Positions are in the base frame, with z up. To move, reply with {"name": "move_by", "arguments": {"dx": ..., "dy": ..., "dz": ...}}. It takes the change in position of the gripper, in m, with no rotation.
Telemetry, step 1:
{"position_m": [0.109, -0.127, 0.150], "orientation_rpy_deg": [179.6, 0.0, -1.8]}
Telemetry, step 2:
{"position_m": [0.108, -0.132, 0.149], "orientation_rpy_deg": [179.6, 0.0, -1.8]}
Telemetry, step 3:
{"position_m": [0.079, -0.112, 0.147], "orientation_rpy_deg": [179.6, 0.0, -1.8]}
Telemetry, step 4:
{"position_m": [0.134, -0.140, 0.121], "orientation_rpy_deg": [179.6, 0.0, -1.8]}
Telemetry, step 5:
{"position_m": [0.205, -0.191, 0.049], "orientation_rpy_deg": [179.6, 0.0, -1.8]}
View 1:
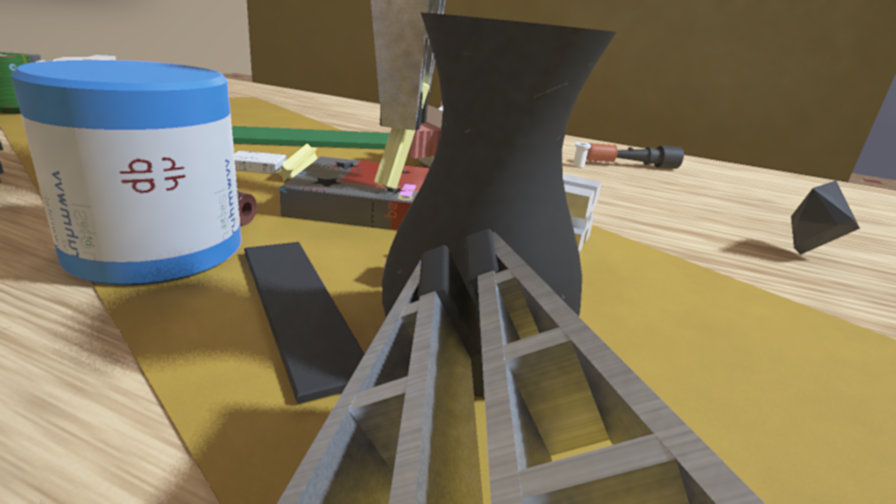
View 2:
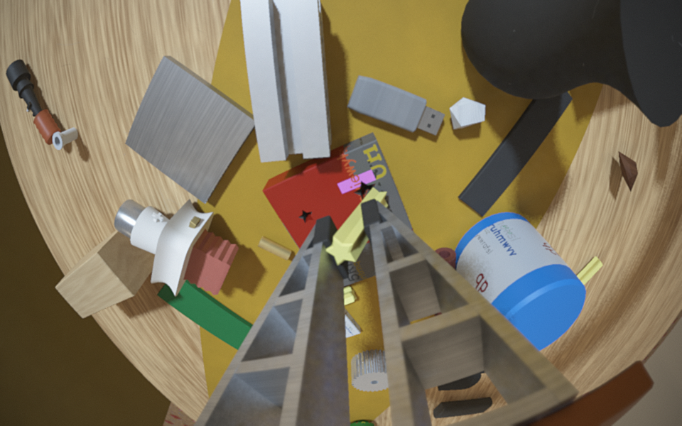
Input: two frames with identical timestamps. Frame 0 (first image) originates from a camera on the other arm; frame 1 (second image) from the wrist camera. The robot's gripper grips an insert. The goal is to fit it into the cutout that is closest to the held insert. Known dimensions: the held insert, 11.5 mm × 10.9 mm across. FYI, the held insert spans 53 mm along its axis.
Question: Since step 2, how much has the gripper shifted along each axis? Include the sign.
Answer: [0.097, -0.059, -0.100]
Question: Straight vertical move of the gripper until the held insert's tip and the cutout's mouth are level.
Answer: {"name": "move_by", "arguments": {"dx": 0.000, "dy": 0.000, "dz": -0.003}}
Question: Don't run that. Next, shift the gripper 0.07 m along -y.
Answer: {"name": "move_by", "arguments": {"dx": 0.000, "dy": -0.070, "dz": 0.000}}
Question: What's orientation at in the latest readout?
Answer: [179.6, 0.0, -1.8]
